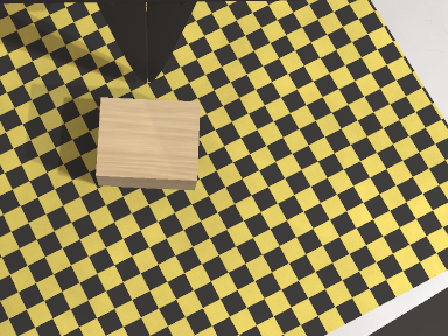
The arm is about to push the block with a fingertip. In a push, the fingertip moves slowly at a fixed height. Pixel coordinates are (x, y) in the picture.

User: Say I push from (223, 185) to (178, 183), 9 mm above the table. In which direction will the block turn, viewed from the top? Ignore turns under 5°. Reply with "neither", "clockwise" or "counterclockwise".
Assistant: clockwise

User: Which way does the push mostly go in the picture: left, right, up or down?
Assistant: left
